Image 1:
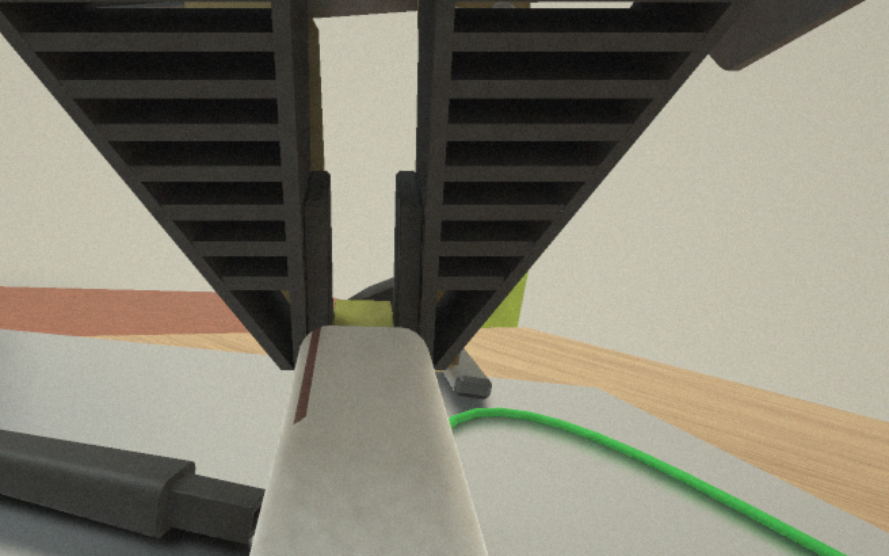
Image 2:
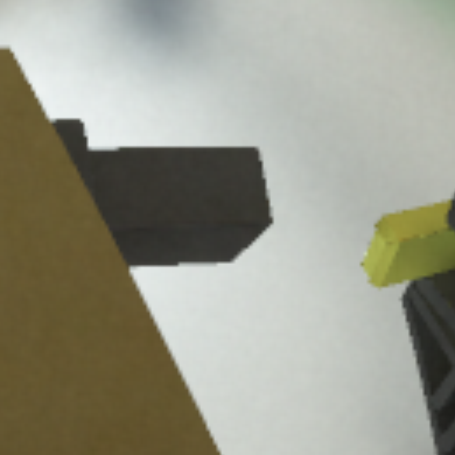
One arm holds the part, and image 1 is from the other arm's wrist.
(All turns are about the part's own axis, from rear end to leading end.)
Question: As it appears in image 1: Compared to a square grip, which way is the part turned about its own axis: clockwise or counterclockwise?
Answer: counterclockwise

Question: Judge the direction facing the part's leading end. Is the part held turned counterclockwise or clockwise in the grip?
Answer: counterclockwise

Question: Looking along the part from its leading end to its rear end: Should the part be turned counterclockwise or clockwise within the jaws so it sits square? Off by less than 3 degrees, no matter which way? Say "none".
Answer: clockwise
